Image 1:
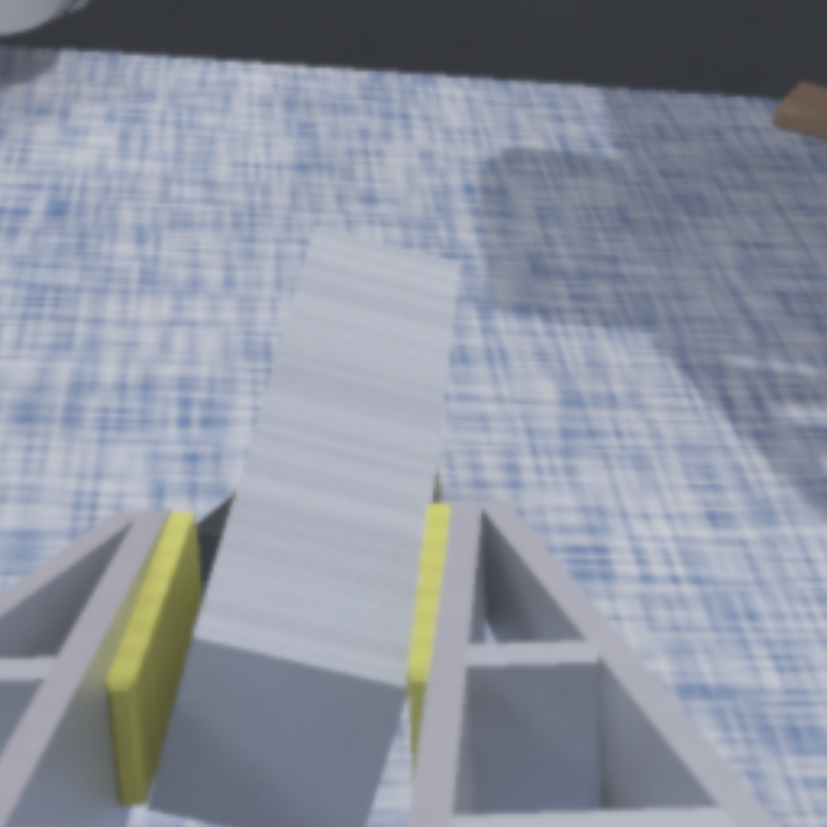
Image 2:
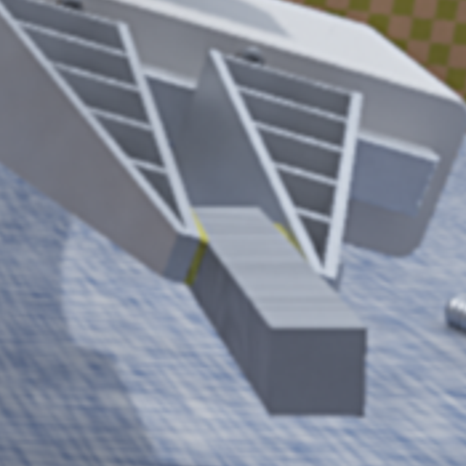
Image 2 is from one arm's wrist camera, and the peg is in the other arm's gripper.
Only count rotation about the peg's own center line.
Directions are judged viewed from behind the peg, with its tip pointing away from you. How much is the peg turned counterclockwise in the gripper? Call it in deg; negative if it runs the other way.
-18
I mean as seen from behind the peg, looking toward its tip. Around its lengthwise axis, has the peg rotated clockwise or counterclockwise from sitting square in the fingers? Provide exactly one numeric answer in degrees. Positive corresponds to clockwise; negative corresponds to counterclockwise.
+18
